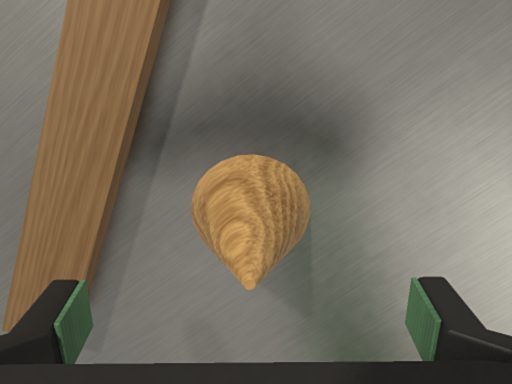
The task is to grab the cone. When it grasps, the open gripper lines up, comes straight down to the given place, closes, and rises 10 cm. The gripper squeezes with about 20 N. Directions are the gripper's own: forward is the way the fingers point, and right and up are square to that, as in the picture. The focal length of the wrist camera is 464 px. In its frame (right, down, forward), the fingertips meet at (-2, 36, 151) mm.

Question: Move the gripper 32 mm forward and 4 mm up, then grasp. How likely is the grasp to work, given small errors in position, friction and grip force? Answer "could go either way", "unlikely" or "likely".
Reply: likely

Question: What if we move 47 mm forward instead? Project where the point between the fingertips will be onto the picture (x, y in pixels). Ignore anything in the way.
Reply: (249, 233)

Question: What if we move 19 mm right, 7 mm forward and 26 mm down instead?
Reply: (301, 350)
